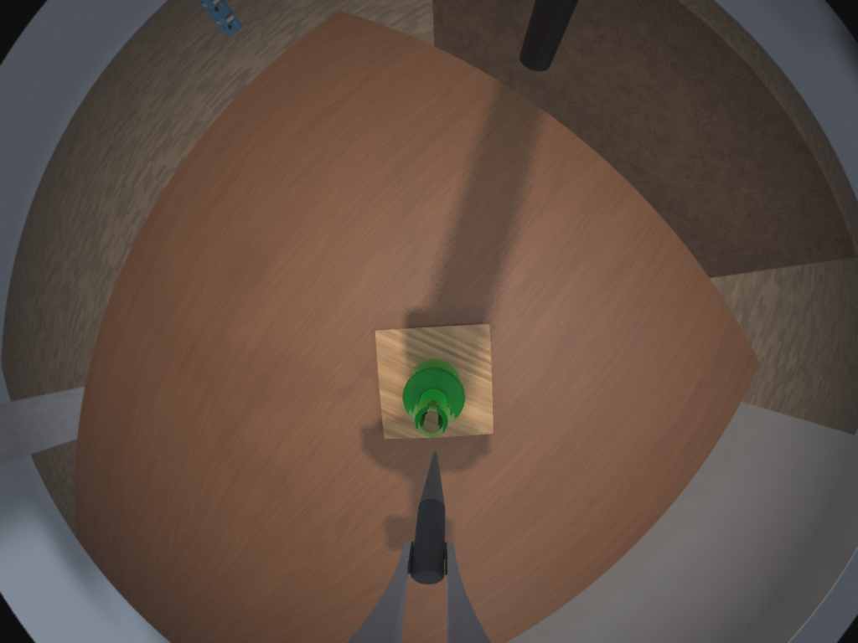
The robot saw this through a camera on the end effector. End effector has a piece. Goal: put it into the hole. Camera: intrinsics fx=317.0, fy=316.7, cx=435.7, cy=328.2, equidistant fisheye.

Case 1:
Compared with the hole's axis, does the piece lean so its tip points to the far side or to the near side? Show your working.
If it were straight, the piece would be seen about 24° from end-on
It's seen about 36° from end-on
Its back end leans 36 - 24 = 12° to the far side, so its tip points to the near side
Answer: Near side

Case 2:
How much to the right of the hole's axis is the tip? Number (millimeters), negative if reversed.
3.6

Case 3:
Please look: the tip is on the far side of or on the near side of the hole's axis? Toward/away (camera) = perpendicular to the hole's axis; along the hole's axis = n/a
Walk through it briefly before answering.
Tip at (435, 453), hole at (431, 422)
Gap along the axis ≈ 1.4 mm
Pushed straight in, it lands at (435, 452)
Its miss has a component of 29.9 px to the far side
Scale that way ≈ 1.64 px/mm
Offset = 29.9 / 1.64 = 18.2 mm
Answer: Far side
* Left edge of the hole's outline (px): (419, 421)
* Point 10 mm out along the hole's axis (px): (430, 428)
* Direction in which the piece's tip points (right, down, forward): [0.03, -0.23, 0.97]
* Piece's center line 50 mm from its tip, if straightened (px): (432, 500)
